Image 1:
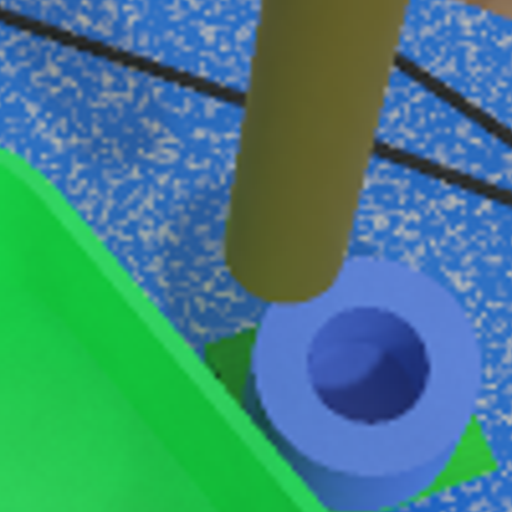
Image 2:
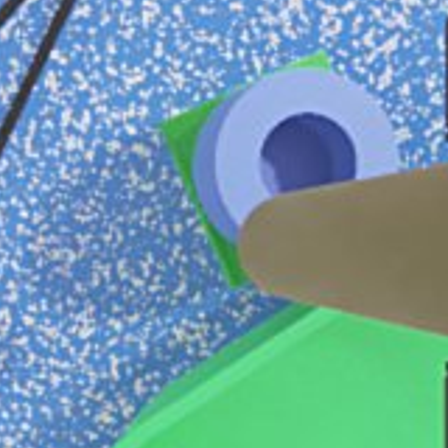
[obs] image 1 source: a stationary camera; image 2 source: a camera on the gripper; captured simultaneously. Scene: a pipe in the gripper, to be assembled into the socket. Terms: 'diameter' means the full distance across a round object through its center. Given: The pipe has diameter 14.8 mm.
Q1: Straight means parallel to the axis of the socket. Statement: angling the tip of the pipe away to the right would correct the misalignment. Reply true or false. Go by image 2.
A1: false
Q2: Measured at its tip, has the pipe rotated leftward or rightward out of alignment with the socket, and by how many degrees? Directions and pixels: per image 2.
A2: Rightward, 5°
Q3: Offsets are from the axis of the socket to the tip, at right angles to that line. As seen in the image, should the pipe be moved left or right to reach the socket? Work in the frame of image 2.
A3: Right
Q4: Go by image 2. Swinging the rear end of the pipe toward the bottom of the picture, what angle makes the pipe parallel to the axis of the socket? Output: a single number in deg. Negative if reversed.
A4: 0
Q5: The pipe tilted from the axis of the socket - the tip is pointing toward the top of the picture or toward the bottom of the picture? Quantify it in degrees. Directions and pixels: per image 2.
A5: 0 degrees
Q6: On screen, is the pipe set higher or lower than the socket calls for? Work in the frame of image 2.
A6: lower
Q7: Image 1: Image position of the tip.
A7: (284, 248)
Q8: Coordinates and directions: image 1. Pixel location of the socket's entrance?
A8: (368, 365)
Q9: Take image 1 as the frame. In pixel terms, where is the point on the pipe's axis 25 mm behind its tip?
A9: (302, 156)
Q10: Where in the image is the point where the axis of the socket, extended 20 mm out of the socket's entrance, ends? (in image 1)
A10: (386, 316)
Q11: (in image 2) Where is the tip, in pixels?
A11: (289, 245)
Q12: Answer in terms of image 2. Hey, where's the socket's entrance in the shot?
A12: (308, 163)
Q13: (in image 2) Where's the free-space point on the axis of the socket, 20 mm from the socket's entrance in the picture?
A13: (343, 156)
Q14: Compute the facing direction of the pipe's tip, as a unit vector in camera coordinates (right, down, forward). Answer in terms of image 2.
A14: [-0.10, 0.01, 0.99]
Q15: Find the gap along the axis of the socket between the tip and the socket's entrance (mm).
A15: 20
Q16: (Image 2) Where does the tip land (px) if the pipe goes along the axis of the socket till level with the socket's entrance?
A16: (258, 245)
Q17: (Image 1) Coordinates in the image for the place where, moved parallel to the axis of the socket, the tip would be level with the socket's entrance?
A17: (270, 300)
